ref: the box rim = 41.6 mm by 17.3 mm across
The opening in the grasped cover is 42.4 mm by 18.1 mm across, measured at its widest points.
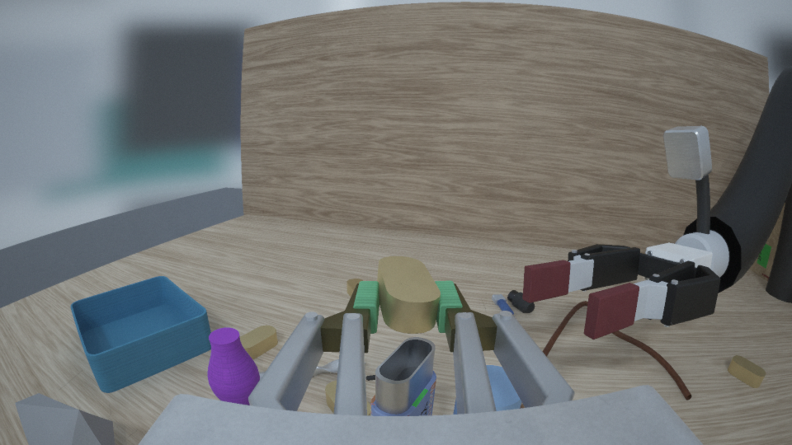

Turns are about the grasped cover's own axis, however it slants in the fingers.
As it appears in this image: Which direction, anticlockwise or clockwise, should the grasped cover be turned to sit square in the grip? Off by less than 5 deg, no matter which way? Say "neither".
Clockwise
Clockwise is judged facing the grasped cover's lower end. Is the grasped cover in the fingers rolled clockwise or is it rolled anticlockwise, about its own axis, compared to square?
Clockwise
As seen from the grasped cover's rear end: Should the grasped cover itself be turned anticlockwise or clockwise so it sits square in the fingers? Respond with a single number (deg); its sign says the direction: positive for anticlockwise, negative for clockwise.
-9
